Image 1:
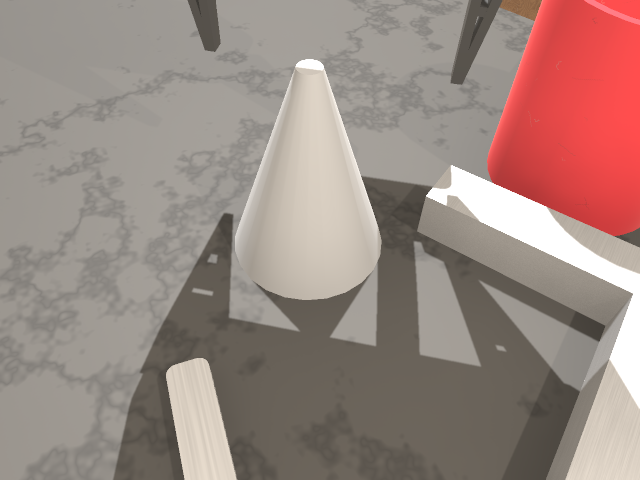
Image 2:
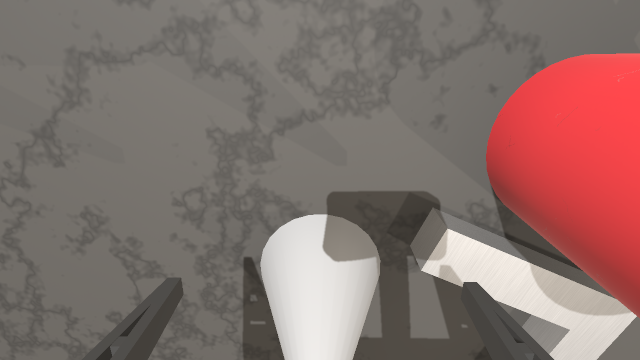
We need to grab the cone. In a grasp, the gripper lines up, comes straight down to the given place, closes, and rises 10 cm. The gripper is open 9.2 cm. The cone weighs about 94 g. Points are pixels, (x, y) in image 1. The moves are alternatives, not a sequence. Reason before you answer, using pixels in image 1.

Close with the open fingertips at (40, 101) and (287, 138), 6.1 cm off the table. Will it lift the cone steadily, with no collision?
Way in: a finger hits the cone at (300, 81).
Answer: No.

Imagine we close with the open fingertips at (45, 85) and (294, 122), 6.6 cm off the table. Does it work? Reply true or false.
Way in: a finger hits the cone at (297, 71).
Answer: false
